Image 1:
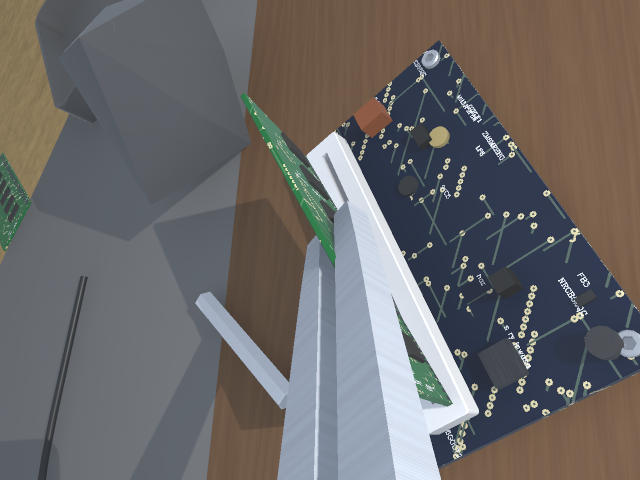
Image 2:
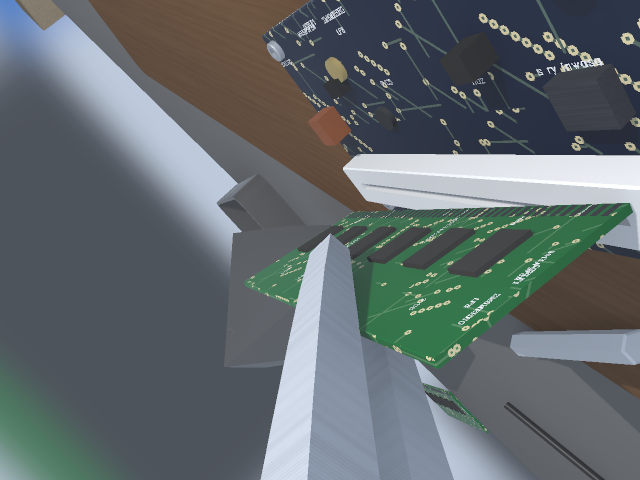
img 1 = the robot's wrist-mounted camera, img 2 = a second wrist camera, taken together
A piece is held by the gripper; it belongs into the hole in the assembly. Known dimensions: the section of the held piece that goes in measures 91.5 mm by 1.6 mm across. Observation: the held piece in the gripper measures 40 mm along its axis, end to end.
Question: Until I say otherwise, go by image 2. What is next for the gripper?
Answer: Tilt the piece's back end 9° to the right and 10° away from the viewer, pivoting on its leading end. Roll it 5° clockwise, as seen from its back end. Shift the piece 1.5 mm to the left and 2.7 mm away from the viewer. Then guide it straight in.

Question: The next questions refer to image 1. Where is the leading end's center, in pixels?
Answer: (367, 264)

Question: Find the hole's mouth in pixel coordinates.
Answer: (371, 259)

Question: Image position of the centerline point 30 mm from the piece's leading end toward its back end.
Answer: (326, 229)

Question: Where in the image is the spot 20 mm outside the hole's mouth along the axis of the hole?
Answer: (332, 242)

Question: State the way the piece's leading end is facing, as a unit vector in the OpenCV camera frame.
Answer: [0.42, 0.33, 0.85]

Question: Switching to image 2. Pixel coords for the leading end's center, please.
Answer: (446, 211)

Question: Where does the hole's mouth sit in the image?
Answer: (450, 197)

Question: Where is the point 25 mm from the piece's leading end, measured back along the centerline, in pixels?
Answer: (360, 270)

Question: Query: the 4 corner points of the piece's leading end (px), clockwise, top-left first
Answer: (357, 211), (616, 202), (620, 211), (359, 216)

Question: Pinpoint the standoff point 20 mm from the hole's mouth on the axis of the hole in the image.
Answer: (391, 256)

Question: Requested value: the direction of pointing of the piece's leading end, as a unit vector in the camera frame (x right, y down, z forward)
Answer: [0.80, -0.51, 0.32]

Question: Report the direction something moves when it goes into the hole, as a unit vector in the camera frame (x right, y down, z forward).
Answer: [0.71, -0.68, 0.18]

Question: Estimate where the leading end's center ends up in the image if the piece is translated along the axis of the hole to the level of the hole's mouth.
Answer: (458, 198)

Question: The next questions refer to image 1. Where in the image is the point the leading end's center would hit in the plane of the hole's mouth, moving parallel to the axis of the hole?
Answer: (375, 268)

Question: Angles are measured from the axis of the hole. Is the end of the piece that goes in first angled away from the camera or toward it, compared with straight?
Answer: away

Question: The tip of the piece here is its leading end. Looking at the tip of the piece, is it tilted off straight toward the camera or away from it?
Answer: Away
